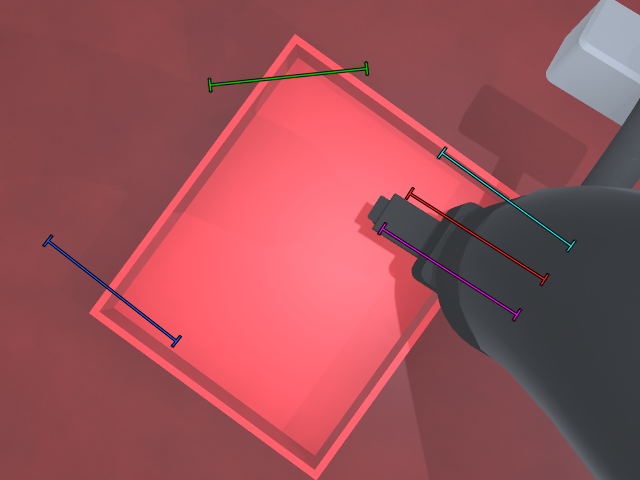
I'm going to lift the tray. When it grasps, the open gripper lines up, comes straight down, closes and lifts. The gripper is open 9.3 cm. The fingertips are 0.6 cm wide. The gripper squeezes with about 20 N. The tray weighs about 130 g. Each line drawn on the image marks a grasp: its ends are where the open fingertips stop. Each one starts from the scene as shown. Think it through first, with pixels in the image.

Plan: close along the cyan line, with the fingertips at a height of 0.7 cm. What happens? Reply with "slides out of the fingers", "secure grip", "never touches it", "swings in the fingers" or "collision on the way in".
Open fingertips: (442, 152) and (571, 246)
Way in: a finger hits the tray at (449, 145).
Answer: collision on the way in

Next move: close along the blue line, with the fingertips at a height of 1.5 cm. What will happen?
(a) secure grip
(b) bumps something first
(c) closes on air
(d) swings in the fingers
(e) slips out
Open fingertips: (47, 240) and (176, 341)
Way in: clear.
The fingers overlap it by 0.8 cm from their tips.
Width at the pads: 0.3 cm
Once gripped, the pads press on it head-on.
Weight: about 130 g
Center of mass: (306, 254), 11.1 cm horizontally from the middle of where it's gripped
The pads can hold that.
Answer: a
